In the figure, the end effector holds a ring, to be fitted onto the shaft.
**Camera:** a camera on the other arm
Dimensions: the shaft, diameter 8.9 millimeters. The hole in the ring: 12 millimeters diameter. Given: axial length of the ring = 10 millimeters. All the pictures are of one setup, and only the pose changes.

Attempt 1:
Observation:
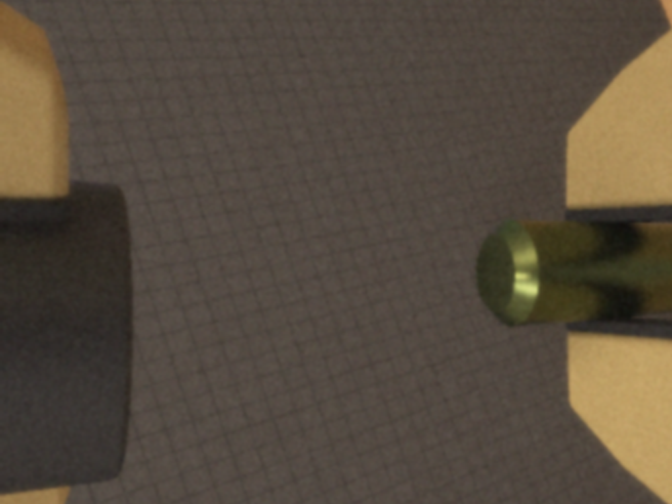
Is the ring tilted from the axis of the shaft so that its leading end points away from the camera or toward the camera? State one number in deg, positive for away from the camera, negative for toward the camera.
-0.4
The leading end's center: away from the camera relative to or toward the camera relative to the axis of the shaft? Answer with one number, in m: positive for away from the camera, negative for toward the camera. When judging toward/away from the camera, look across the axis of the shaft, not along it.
0.003

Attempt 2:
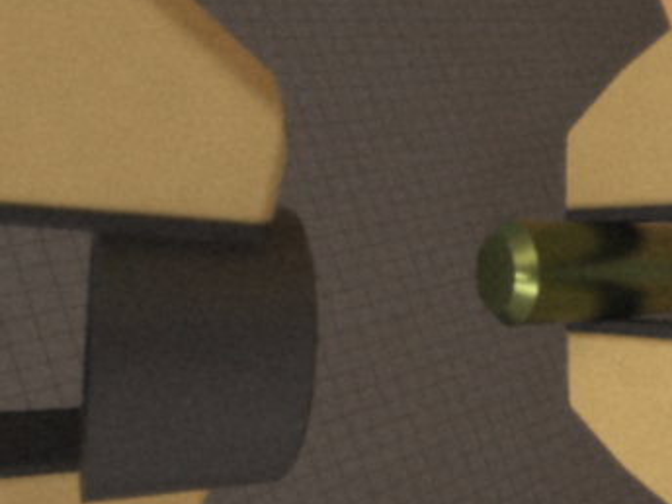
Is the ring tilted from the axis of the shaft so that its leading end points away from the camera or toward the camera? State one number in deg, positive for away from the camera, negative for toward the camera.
-2.1
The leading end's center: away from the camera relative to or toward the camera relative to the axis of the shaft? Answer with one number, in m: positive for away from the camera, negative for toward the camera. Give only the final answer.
0.000

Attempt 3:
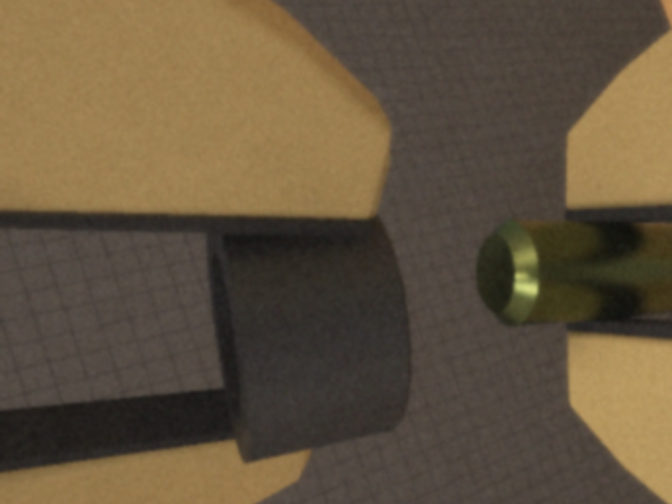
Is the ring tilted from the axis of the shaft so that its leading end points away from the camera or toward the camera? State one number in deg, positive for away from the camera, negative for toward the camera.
-6.2
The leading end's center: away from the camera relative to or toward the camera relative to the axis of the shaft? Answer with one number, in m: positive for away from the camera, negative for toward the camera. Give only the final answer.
0.004

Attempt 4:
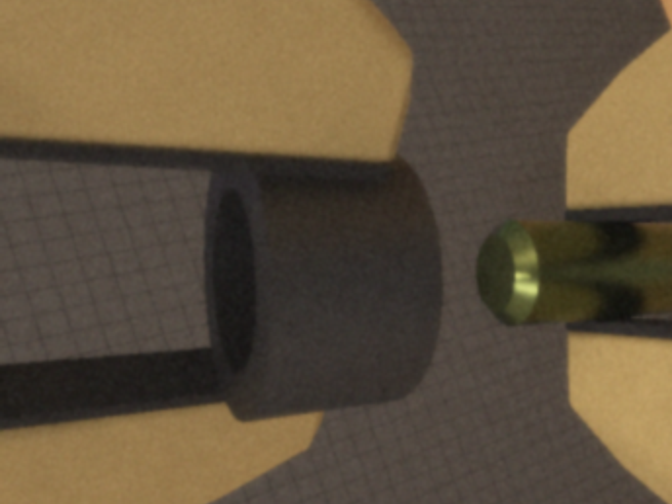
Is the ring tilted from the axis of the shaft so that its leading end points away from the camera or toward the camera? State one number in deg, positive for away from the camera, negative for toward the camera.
0.0
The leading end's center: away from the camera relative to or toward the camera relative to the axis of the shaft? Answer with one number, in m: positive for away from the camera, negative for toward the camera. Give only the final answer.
0.000
